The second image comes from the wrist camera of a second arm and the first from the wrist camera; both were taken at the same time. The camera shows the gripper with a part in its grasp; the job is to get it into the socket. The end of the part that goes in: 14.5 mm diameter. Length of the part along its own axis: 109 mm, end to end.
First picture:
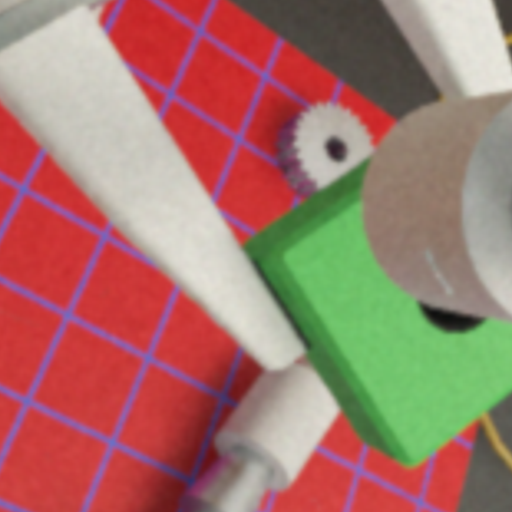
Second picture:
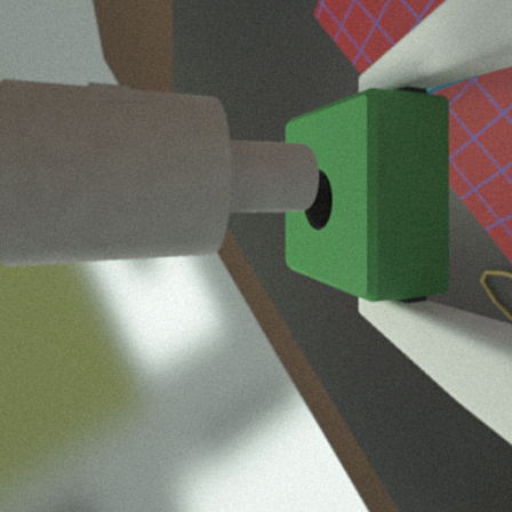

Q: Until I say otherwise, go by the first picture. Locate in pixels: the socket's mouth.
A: (457, 287)
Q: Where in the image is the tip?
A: (406, 203)
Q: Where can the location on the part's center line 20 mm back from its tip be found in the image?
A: (457, 204)
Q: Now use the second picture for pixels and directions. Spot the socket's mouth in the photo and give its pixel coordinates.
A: (317, 199)
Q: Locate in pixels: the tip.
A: (303, 177)
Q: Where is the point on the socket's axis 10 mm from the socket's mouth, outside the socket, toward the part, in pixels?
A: (283, 199)
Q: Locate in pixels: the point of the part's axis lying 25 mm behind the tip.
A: (186, 175)
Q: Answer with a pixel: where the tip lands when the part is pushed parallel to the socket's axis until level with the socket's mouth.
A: (362, 178)
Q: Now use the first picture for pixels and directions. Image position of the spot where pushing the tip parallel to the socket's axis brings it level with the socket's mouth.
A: (374, 202)
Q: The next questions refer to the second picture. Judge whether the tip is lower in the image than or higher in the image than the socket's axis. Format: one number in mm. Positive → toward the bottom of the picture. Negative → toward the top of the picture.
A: -5
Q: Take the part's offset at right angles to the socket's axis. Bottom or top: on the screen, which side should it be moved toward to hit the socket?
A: bottom
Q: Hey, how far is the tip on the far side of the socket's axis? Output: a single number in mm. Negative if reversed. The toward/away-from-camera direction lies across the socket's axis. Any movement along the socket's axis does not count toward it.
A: -21
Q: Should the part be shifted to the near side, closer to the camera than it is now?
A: No
